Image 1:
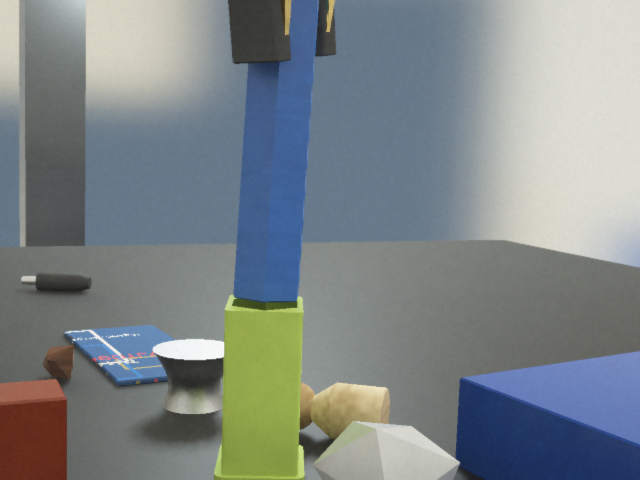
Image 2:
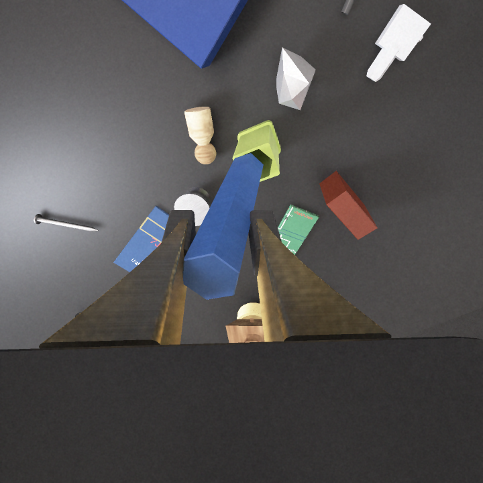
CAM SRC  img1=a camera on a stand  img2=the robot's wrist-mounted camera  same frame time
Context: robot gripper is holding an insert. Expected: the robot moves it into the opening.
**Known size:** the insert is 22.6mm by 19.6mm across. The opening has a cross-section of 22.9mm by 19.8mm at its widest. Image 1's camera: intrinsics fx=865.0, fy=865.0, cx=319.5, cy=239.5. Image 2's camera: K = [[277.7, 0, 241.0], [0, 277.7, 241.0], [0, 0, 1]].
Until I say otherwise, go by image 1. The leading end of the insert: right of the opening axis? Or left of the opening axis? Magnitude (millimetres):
Right, 0.3 mm
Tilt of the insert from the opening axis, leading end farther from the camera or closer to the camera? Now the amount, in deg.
Closer, 2°
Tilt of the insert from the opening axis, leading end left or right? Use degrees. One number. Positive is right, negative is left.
-2
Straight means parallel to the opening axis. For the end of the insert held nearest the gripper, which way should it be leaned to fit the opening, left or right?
left
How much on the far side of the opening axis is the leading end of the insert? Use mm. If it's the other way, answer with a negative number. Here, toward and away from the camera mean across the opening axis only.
6.2
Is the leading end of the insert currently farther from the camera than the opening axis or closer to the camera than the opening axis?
Farther
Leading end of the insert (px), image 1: (266, 297)
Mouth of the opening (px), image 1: (265, 303)
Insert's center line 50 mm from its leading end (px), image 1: (277, 137)
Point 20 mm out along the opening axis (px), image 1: (267, 238)
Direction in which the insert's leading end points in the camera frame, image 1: [-0.07, 0.99, 0.08]
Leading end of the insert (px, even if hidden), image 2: (247, 169)
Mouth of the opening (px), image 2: (256, 165)
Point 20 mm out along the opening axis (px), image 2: (254, 177)
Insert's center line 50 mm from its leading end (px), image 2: (236, 201)
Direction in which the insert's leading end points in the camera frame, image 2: [0.14, -0.56, 0.82]
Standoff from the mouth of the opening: 0.7 mm
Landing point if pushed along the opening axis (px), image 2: (247, 168)
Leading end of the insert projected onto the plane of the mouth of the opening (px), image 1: (266, 299)
